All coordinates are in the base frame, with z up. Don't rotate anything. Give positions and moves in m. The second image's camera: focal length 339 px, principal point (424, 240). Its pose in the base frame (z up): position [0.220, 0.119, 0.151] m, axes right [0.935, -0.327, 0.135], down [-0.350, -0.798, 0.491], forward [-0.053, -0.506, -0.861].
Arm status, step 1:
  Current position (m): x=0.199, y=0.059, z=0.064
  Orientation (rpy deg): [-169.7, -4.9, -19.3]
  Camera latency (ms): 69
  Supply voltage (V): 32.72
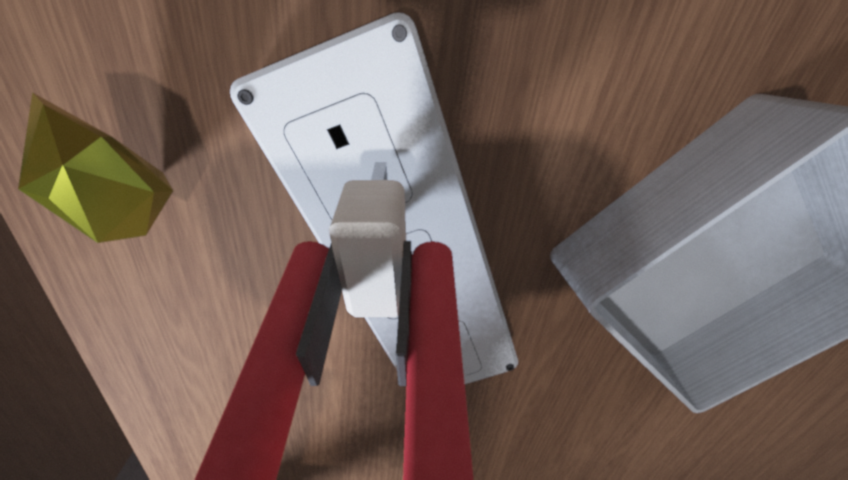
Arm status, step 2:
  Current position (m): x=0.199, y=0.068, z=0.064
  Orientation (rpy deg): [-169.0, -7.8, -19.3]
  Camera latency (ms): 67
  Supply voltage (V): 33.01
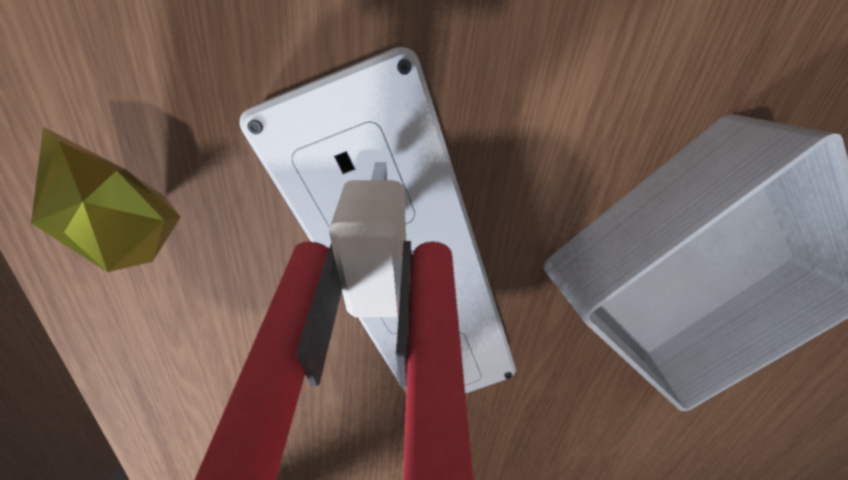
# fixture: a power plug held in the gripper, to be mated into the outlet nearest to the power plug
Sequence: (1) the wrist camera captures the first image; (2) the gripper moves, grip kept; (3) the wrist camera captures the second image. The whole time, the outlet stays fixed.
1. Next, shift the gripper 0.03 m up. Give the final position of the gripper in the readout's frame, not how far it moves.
x=0.199, y=0.068, z=0.094
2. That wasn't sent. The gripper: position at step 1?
x=0.199, y=0.059, z=0.064
